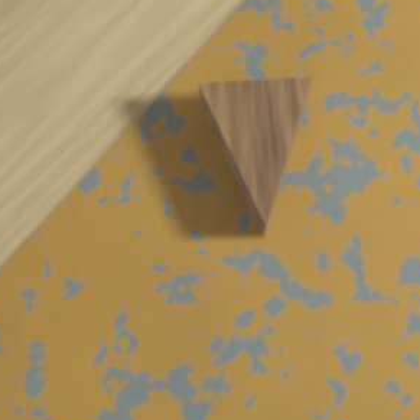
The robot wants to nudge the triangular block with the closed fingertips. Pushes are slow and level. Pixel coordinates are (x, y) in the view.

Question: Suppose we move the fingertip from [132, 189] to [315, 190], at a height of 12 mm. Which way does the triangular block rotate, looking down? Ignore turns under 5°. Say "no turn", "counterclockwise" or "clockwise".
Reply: counterclockwise
